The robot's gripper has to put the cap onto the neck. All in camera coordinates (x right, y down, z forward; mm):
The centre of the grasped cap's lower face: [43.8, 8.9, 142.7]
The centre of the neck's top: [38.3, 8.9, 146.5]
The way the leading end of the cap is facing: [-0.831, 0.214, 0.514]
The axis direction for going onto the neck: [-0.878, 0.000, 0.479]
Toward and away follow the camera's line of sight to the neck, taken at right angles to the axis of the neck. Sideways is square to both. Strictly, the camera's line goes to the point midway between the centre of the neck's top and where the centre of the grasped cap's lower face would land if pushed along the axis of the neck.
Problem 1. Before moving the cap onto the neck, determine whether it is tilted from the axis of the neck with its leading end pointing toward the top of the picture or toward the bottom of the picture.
Down
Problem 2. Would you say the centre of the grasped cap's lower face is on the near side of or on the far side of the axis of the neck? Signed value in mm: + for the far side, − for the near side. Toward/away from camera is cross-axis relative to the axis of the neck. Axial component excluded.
-0.7
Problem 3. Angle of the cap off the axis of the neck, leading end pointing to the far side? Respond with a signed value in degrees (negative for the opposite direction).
4
